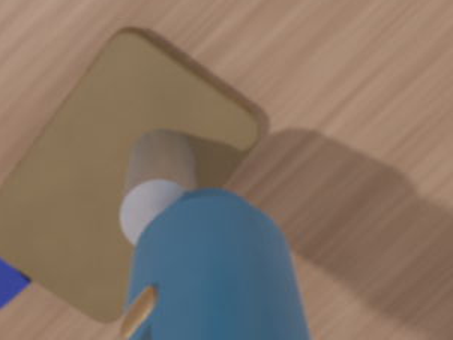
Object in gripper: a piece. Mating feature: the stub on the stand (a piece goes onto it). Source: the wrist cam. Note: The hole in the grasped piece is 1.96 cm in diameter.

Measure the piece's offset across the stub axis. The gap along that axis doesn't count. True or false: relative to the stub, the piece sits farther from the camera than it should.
True
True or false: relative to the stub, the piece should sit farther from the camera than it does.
False
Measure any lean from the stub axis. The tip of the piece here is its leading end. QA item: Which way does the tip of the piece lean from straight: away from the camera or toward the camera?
The tip leans 7° toward the camera.
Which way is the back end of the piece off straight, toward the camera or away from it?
Away from the camera, by 7°.
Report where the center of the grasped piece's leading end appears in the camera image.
[209, 233]
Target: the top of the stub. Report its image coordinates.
[158, 216]
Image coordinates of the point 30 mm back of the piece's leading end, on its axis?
[214, 329]
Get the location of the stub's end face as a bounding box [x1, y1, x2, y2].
[120, 179, 197, 253]
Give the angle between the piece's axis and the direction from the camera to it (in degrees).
36°
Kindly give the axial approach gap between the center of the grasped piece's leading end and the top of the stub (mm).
2 mm
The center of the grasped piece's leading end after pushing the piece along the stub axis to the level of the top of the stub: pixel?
[209, 229]
